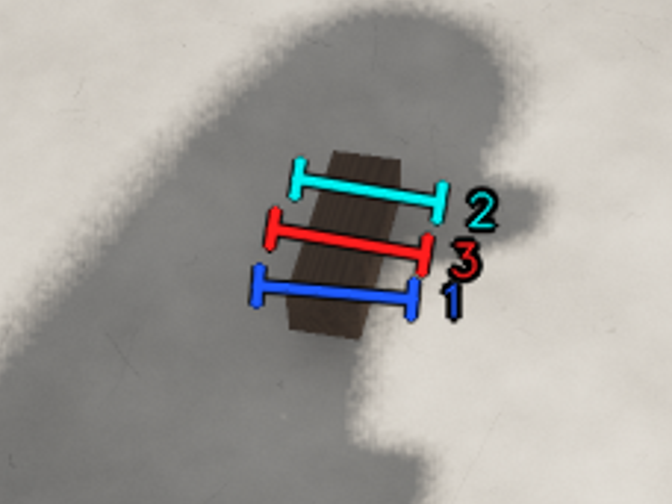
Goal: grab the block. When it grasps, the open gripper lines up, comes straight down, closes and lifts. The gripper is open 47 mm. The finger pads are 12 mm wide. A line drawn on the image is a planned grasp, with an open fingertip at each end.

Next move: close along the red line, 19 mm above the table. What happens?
The fingers miss it, and close on air.
